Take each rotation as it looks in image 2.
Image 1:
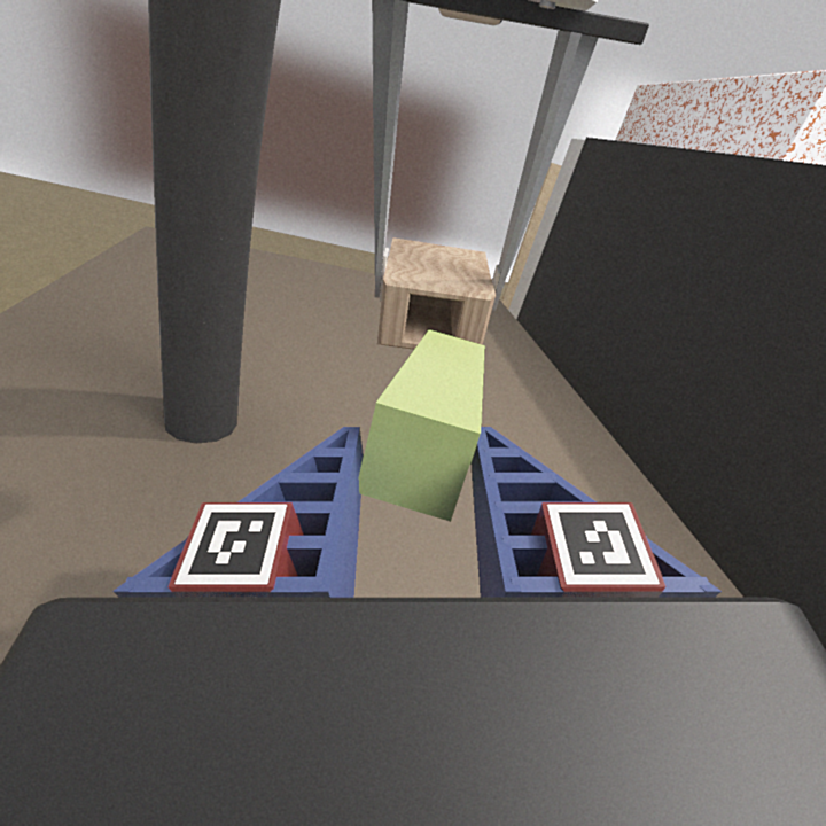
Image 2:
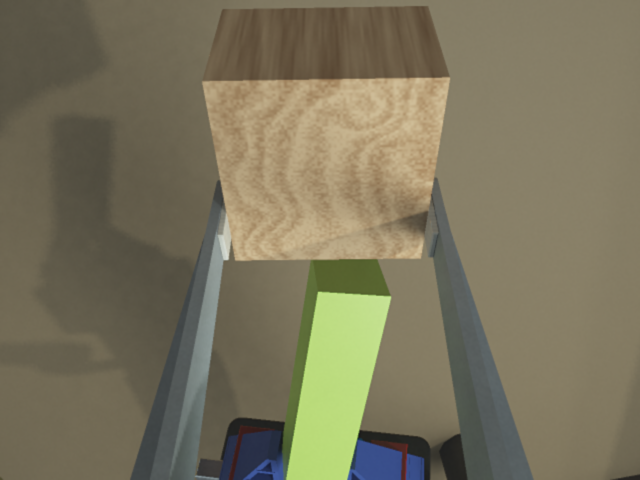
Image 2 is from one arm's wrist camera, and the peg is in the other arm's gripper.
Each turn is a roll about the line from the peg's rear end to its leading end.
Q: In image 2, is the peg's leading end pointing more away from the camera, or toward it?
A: toward

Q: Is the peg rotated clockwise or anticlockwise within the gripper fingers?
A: anticlockwise
